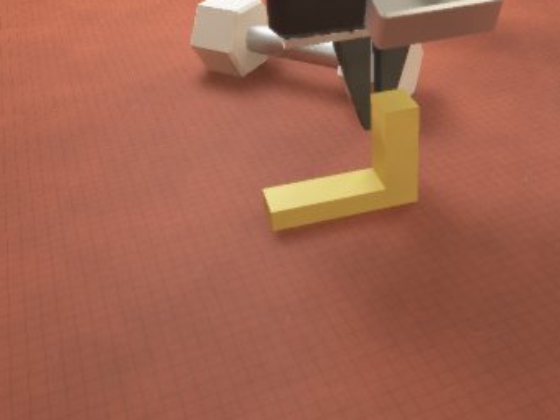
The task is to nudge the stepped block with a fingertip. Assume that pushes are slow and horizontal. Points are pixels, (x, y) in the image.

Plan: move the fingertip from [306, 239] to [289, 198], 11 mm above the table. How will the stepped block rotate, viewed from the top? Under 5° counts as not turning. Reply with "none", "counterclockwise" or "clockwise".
clockwise

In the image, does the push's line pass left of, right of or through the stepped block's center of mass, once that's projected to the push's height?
Left of it

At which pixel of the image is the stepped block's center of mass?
[365, 169]

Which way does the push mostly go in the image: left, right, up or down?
up
